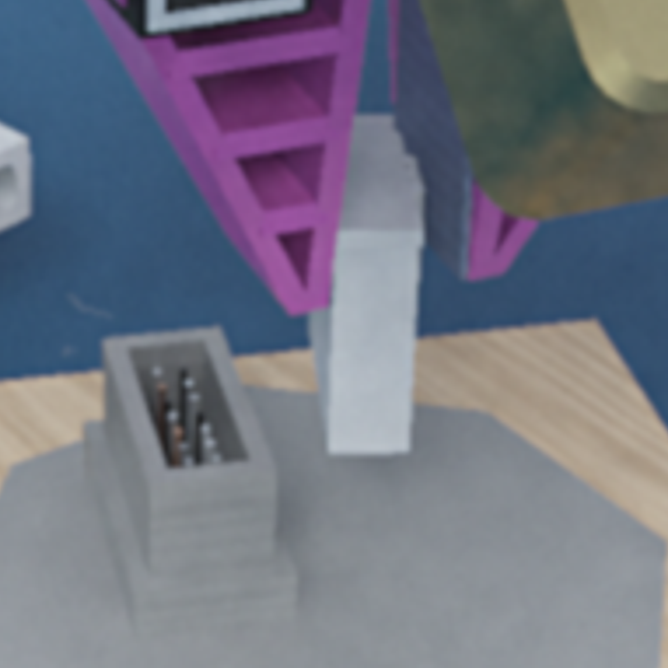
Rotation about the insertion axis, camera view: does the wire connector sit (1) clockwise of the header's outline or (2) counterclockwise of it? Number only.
1
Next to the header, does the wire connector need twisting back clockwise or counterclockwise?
counterclockwise
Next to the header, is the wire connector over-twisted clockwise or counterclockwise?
clockwise
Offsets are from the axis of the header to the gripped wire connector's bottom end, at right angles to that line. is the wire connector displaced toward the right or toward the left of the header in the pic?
toward the right
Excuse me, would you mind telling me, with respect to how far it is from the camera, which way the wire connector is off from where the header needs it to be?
Too far from the camera
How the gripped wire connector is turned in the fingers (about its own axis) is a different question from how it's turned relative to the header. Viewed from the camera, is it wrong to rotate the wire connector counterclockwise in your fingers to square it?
No
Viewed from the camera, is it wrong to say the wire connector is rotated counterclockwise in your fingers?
Yes
